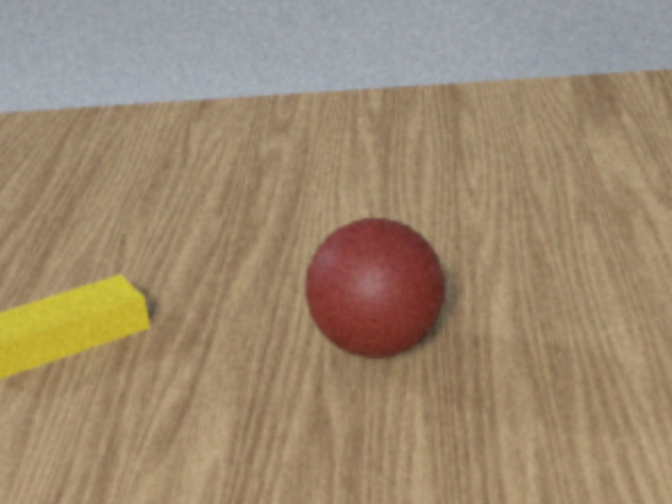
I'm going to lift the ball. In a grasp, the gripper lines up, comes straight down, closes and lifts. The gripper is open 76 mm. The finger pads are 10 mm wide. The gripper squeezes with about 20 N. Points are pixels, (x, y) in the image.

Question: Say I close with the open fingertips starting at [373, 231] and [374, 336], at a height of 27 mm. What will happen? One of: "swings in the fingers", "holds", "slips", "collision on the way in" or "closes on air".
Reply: holds
